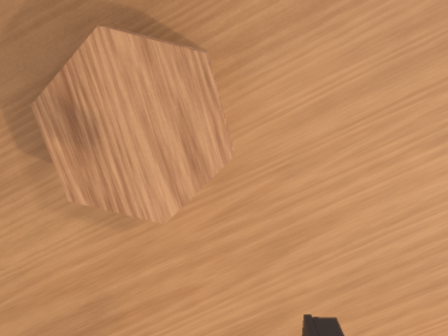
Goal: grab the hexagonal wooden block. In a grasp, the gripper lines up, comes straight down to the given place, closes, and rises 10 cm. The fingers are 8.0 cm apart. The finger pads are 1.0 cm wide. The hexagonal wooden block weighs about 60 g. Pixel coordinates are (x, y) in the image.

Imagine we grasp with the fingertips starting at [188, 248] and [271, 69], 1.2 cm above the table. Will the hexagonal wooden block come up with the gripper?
No.
